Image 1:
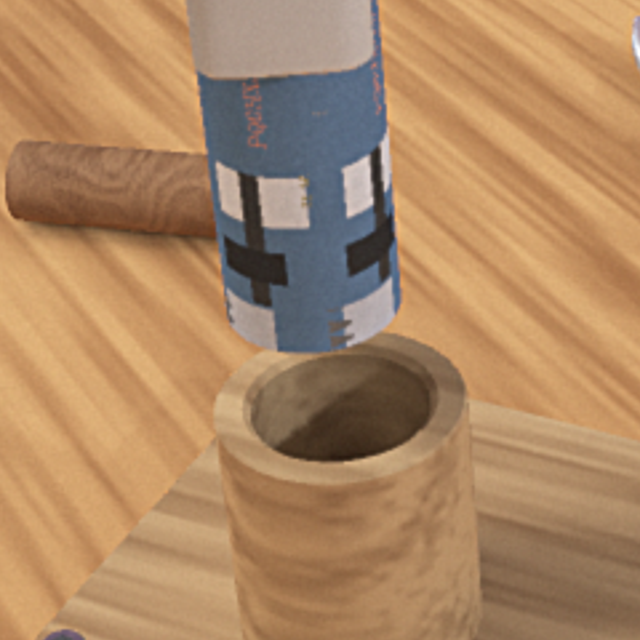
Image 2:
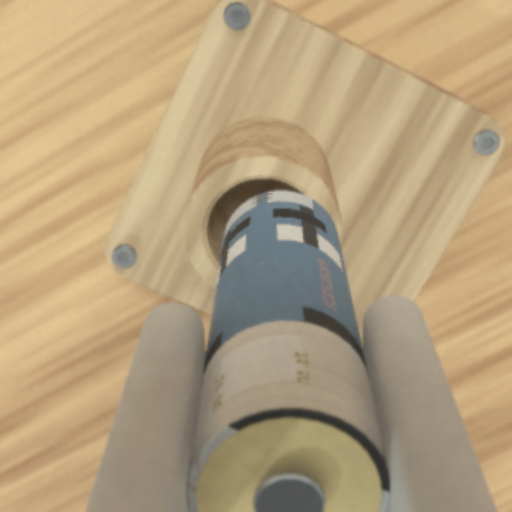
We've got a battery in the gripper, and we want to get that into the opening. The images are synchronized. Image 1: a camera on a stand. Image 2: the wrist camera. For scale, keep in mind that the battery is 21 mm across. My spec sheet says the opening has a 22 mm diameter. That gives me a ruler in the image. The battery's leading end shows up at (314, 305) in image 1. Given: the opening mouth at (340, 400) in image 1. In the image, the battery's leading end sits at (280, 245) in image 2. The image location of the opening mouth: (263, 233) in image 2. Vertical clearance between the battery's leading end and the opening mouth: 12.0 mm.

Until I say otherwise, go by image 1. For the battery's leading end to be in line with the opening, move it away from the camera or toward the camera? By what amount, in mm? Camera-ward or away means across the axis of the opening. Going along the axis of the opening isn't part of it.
Toward, 3 mm
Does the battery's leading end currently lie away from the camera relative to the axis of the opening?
Yes
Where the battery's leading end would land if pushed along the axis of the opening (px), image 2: (280, 222)
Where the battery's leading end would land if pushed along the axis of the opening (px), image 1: (322, 385)
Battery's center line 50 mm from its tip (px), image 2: (285, 393)
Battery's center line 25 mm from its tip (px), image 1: (295, 124)
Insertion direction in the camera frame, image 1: [0.07, 0.86, 0.51]
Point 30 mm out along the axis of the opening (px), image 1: (319, 190)
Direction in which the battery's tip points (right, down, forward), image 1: [0.07, 0.86, 0.51]
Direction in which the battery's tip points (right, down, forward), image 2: [-0.03, -0.35, 0.94]
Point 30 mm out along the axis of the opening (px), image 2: (261, 299)
